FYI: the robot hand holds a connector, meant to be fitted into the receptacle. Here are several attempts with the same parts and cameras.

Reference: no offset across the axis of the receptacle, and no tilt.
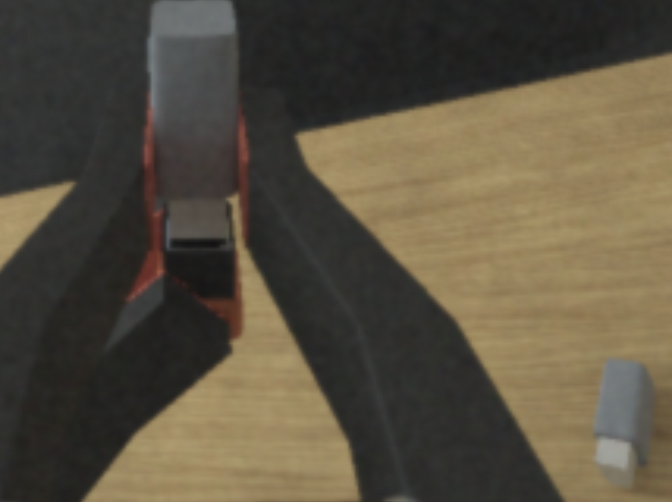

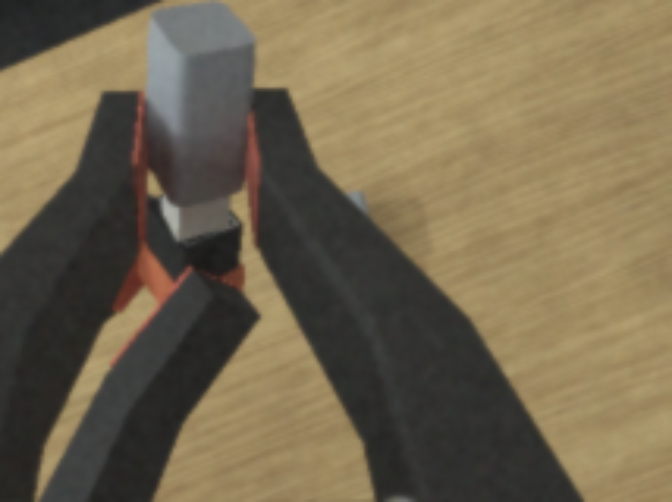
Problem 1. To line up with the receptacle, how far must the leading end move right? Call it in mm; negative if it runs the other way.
+0.8
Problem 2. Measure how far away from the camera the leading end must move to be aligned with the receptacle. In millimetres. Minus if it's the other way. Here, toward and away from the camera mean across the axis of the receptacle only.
+1.6

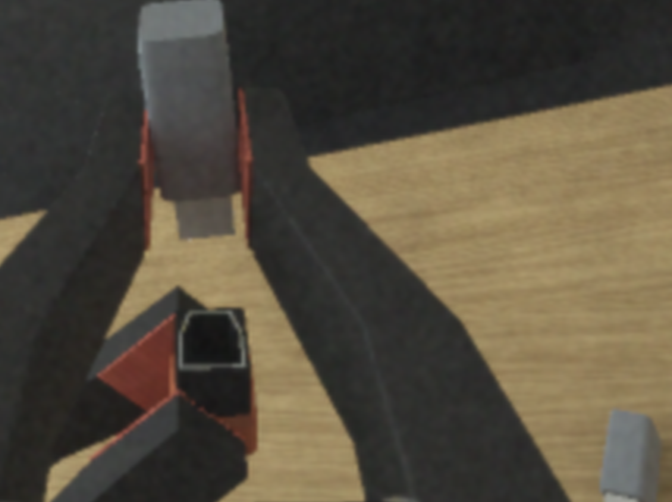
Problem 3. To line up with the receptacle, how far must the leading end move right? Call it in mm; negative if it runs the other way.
+0.5
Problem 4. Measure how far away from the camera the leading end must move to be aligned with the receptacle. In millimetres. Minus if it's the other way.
-12.4

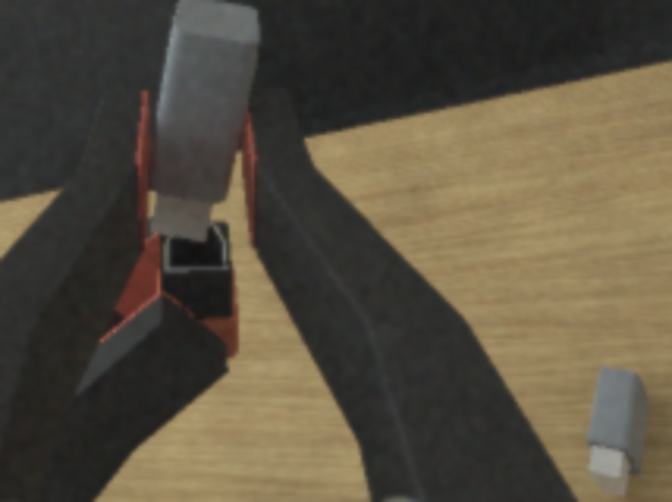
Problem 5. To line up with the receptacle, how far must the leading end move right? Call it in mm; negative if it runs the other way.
+3.3
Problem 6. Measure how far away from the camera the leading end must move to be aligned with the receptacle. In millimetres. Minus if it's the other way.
+1.8

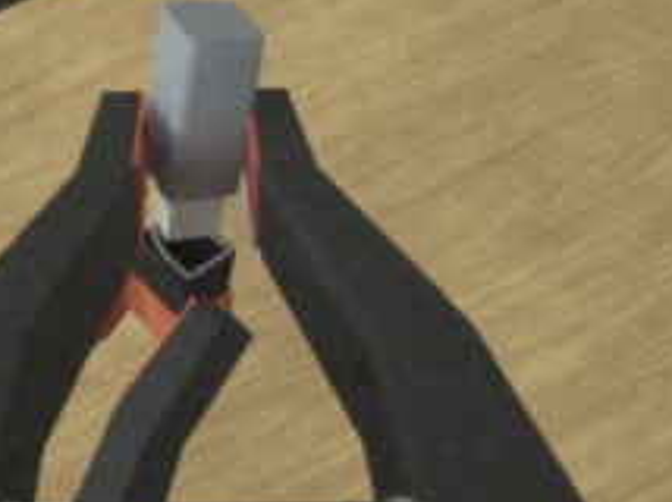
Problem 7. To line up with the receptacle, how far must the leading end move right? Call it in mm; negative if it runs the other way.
+2.1
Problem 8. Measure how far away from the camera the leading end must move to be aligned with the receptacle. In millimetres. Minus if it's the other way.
+4.6

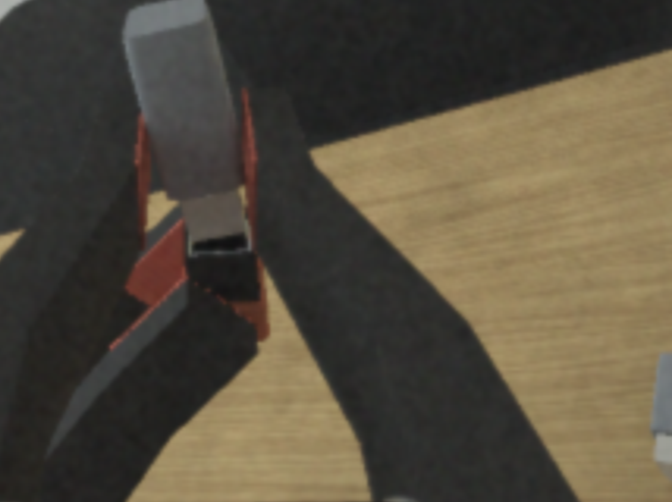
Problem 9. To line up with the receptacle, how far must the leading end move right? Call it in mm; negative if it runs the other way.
0.0
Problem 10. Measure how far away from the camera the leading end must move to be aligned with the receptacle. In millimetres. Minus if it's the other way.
+3.8

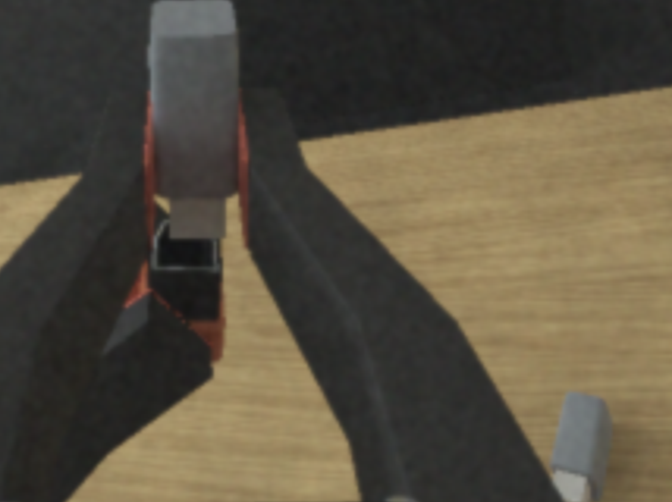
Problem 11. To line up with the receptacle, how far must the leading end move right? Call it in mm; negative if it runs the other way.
-2.4
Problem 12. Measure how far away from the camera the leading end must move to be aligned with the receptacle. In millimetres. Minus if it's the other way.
-3.9

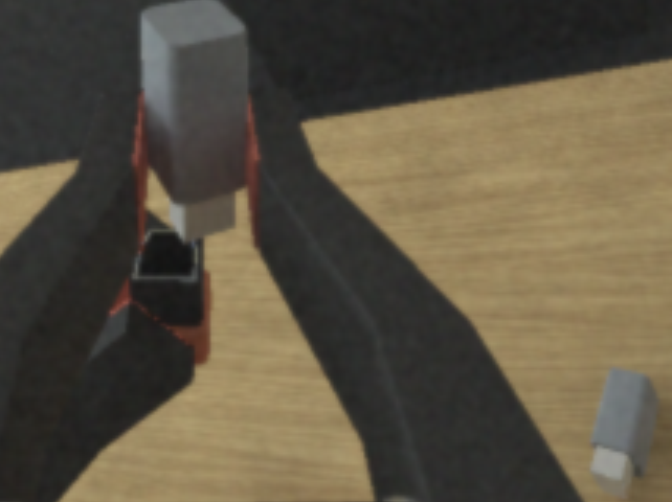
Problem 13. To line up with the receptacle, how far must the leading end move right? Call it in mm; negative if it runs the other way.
-7.2
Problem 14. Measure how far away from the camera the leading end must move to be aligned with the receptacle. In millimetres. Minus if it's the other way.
0.0
